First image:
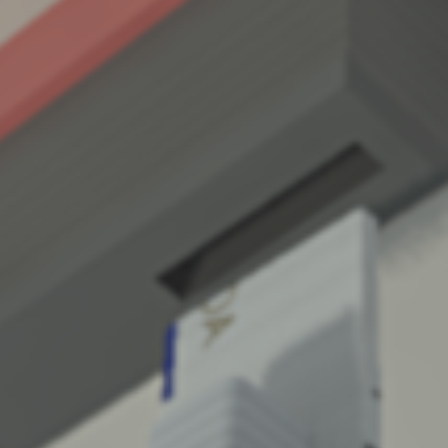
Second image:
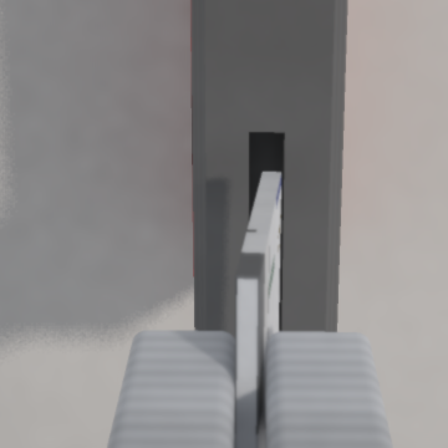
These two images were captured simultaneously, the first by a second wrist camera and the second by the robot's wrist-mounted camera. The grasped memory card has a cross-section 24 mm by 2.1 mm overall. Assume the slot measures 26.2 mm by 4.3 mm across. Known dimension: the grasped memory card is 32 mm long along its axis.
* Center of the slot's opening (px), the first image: [267, 224]
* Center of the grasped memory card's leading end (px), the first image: [269, 274]
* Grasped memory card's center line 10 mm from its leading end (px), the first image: [266, 357]
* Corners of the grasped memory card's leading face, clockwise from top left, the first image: [166, 326], [360, 206], [376, 218], [182, 337]
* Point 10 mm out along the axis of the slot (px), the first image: [261, 296]
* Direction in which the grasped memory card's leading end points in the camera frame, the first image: [-0.02, -0.69, 0.72]
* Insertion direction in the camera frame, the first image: [0.00, -0.63, 0.78]
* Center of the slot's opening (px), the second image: [265, 234]
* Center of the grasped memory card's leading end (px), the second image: [270, 271]
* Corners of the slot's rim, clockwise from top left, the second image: [248, 132], [284, 132], [281, 331], [247, 331]
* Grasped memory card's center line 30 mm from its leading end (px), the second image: [248, 396]
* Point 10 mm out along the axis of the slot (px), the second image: [266, 267]
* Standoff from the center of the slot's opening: 8 mm
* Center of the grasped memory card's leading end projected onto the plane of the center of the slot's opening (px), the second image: [269, 244]
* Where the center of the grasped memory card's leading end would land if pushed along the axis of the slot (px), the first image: [273, 215]
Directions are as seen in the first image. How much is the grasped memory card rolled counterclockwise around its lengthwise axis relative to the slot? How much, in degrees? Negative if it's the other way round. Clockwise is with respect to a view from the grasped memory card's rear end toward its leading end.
0
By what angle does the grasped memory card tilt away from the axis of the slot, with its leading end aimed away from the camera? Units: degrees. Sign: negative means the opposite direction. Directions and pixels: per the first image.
-5
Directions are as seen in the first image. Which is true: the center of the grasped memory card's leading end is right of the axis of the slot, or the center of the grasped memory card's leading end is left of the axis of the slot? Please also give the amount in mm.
Right, 1 mm
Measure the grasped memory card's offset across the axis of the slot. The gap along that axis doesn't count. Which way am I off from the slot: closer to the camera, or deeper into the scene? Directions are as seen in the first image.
Closer to the camera.
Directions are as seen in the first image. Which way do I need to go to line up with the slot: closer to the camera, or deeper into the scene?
Deeper into the scene.
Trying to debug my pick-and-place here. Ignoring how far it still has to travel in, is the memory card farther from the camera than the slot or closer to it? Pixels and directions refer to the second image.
Farther
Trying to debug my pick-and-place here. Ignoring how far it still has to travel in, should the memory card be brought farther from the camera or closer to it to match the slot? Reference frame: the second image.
Closer
